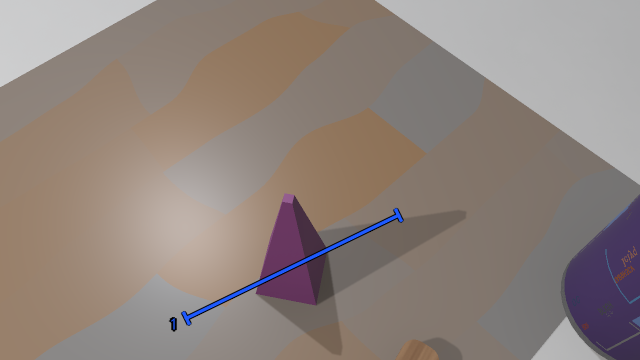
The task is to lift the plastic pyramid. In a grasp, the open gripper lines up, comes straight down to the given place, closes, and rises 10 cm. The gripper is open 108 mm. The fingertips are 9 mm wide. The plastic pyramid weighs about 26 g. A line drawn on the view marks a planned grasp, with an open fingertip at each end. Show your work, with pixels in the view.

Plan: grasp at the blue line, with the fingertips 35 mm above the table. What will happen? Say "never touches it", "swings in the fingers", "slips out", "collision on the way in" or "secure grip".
Open fingertips: (186, 318) and (398, 215)
Way in: clear.
The fingers overlap it by 26 mm from their tips.
They meet a corner or a slope.
That's too steep for friction to hold.
Answer: slips out
